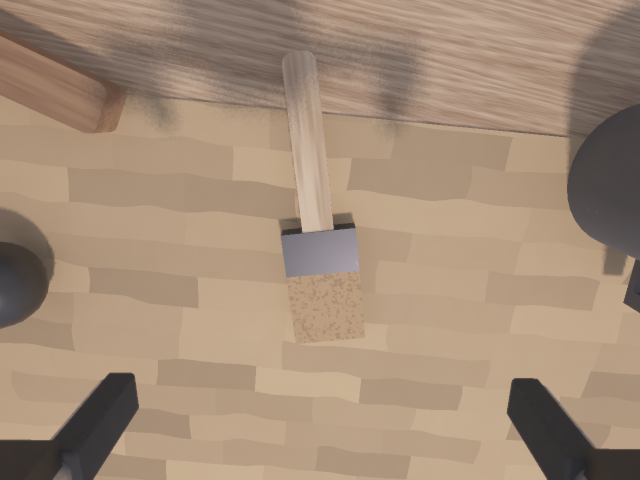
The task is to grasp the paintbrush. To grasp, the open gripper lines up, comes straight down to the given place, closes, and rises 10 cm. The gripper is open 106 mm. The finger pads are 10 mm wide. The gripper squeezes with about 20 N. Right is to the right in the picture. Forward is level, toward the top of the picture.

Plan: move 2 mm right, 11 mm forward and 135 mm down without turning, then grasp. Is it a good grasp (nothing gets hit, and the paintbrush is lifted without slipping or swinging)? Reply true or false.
true

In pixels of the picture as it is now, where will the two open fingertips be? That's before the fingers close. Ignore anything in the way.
(237, 229) and (417, 231)

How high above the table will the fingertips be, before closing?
6 mm

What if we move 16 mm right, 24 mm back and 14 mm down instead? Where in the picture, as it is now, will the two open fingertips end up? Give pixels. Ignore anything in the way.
(211, 426) and (528, 431)

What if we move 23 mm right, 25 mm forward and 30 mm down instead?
(234, 271) and (550, 275)

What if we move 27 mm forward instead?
(125, 304) and (521, 309)
